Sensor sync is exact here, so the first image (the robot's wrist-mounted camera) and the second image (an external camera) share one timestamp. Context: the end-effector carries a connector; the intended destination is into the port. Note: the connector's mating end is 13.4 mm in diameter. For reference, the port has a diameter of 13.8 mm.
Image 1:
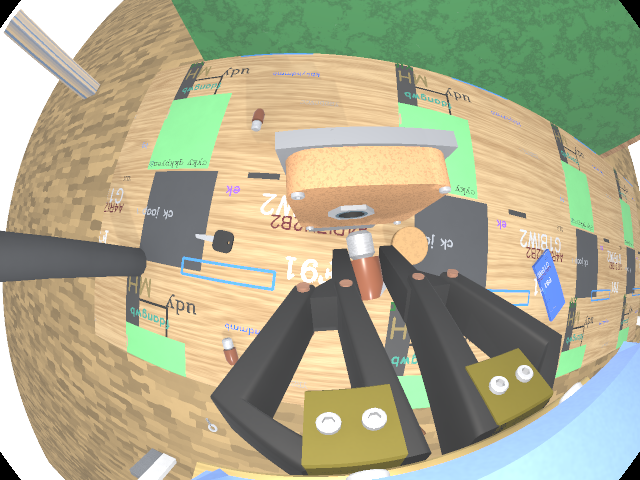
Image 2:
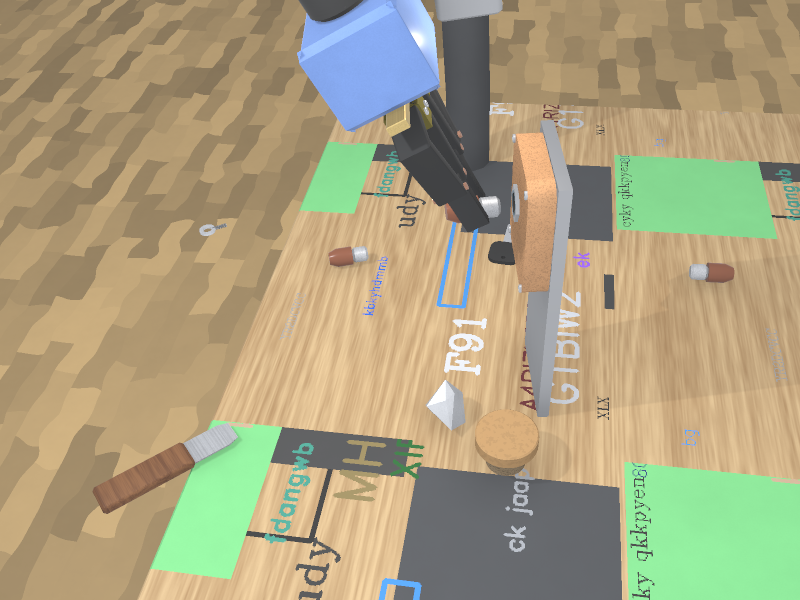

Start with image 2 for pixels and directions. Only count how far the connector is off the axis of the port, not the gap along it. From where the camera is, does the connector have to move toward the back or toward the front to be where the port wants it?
back

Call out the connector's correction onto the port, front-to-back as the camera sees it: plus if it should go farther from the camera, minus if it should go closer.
+2.0 mm

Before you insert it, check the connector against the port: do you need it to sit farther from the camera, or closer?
Farther

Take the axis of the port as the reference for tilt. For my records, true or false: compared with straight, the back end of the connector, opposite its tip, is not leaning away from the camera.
True

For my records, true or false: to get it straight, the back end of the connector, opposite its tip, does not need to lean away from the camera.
False

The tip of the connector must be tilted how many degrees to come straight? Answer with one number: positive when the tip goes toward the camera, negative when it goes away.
+5.3°

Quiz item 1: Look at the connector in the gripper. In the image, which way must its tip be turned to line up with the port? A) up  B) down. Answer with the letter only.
B

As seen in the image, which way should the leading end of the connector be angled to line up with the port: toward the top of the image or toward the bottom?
bottom

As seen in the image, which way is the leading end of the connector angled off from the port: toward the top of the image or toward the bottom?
top

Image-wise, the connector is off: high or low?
Low

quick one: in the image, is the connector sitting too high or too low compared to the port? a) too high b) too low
b

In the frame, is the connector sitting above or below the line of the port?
Below
